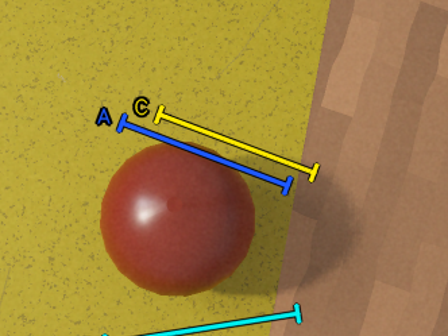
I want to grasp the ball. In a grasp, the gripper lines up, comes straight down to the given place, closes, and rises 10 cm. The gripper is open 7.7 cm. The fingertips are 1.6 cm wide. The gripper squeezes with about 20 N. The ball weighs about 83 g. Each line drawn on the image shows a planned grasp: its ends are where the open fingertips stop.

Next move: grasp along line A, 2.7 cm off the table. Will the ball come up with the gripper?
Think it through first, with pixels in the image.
Open fingertips: (122, 122) and (287, 185)
Way in: clear.
The fingers overlap it by 2.7 cm from their tips.
They only catch its edge, so the first finger pushes it aside.
Answer: No.
